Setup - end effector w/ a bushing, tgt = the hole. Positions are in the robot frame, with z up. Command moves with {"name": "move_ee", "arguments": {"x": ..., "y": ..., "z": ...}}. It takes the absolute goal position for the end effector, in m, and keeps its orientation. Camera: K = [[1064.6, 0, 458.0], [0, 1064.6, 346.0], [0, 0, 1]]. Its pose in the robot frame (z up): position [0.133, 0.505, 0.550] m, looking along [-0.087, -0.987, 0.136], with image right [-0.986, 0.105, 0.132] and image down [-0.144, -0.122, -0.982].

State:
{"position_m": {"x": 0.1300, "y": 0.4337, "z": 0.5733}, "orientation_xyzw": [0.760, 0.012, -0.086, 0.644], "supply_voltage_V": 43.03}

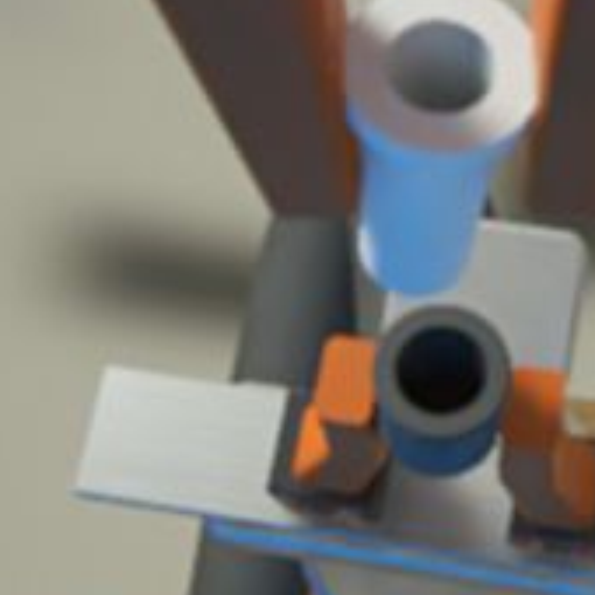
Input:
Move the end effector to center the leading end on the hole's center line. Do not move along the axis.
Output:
{"name": "move_ee", "arguments": {"x": 0.1280, "y": 0.4342, "z": 0.5719}}
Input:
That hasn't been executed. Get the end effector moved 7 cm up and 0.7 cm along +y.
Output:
{"name": "move_ee", "arguments": {"x": 0.1300, "y": 0.4407, "z": 0.6433}}
